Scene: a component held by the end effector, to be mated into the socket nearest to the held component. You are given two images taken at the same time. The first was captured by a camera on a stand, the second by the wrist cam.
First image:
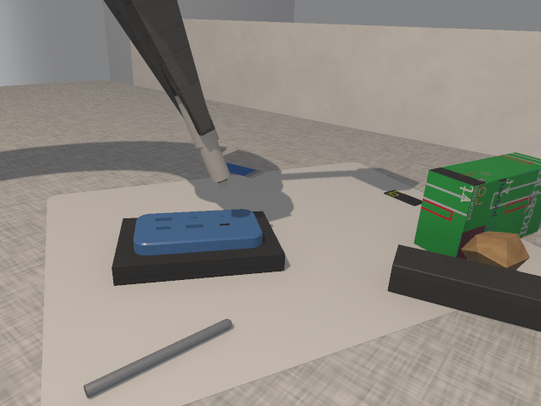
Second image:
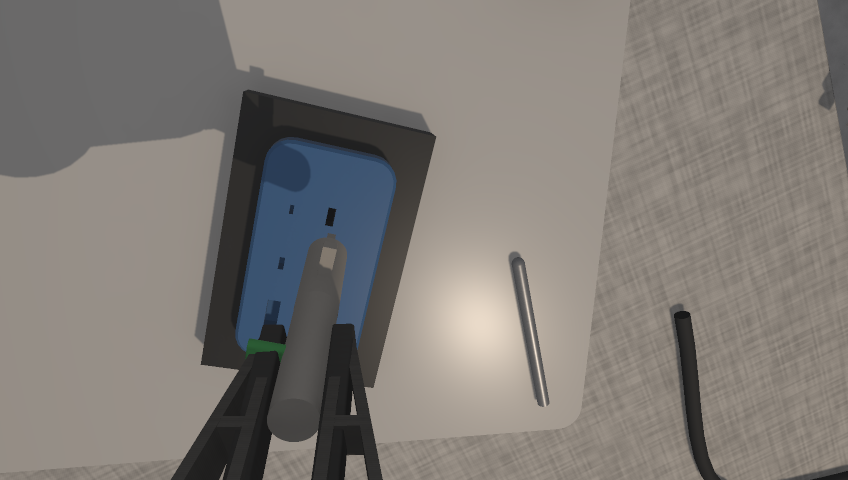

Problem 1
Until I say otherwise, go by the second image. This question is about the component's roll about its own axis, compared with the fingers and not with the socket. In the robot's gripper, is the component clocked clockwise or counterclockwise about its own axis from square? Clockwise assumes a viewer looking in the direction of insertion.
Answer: Clockwise
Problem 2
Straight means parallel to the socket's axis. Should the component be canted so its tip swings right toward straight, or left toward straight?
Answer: Left
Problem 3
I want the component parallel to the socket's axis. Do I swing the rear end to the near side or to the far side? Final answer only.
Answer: Near side
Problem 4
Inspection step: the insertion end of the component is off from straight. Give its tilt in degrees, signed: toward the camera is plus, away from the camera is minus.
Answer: 20°
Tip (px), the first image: (224, 186)
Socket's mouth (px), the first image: (224, 224)
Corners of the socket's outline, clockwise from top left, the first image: (219, 223), (229, 223), (229, 225), (220, 225)
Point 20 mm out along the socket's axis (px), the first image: (224, 196)
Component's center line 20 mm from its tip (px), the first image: (213, 157)
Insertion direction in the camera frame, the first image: [-0.05, 0.92, 0.39]
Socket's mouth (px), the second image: (330, 217)
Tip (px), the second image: (330, 241)
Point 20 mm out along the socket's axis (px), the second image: (330, 234)
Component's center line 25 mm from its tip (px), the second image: (318, 300)
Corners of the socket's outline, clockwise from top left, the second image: (328, 207), (336, 209), (332, 226), (324, 225)
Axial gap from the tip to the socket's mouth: 26.3 mm
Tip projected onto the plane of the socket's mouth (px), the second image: (330, 217)
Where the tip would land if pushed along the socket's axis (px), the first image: (224, 224)
